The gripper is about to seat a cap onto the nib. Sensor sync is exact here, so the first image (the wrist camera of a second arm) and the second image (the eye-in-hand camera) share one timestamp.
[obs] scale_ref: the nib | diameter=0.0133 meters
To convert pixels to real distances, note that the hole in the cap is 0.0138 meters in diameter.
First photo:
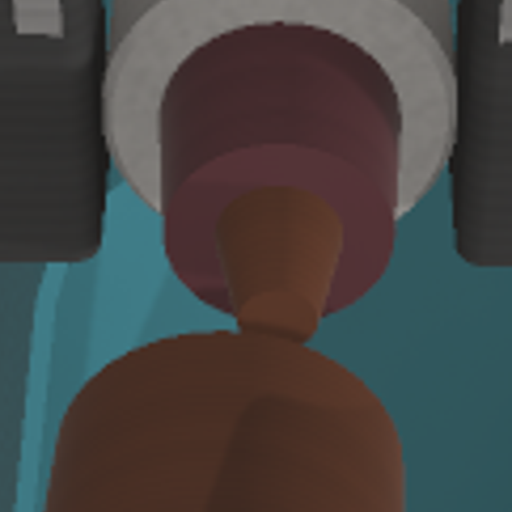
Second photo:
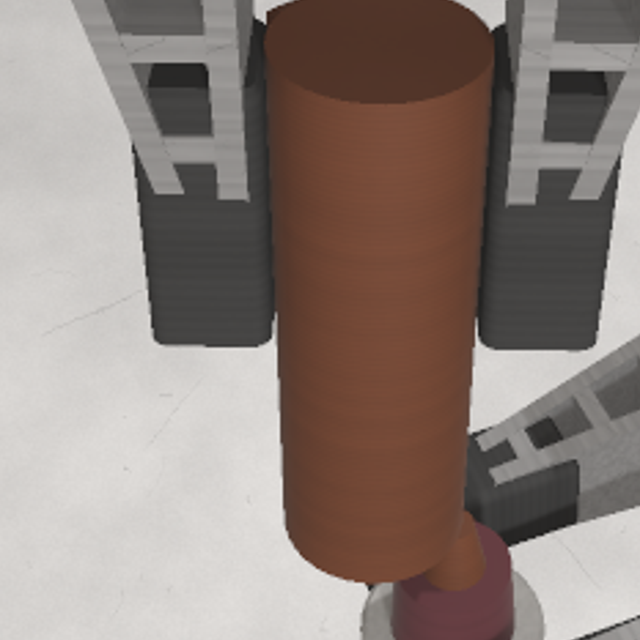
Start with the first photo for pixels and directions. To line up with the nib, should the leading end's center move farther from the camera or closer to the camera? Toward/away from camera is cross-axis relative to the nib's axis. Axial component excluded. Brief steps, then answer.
The first photo: leading end at (229,462), nib at (277,321)
The second photo: leading end at (373,515), nib at (454,523)
Let g be the gap along the axis, d the offset away from the first photo's camera, and s the offset to the right in the first photo
s ≈ -2.2 mm
In the first photo it looks 7.1 mm out along the axis: 0.66 g + 0.75 d + 0.01 s = 7.1
In the second photo it looks 0.7 mm out along the axis: 0.62 g - 0.29 d - 0.73 s = 0.7
Solving: g = 2.1 mm, d = 7.6 mm
=> Closer

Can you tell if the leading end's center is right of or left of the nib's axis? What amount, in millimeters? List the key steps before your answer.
Leading end at (229,462), nib at (277,321)
Gap along the axis ≈ 2.1 mm
Pushed straight on, it lands at (230,433)
Its miss has a component of 44.2 px left
Scale that way ≈ 19.97 px/mm
Offset = 44.2 / 19.97 = 2.2 mm
=> Left, 2.2 mm

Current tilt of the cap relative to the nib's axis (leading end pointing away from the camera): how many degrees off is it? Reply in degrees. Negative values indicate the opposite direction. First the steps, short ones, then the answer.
If it were straight, the cap would be seen about 45° from end-on
It's seen about 42° from end-on
Its back end leans 45 - 42 = 3° closer to the camera, so its leading end points farther from the camera
=> 3
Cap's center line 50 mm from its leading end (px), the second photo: (379,83)
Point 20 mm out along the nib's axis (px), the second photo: (456,384)
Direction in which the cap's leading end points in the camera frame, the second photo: [-0.03, 0.78, 0.63]
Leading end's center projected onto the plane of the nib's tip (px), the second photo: (374,528)

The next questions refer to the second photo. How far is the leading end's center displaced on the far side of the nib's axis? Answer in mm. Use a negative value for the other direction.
-0.5
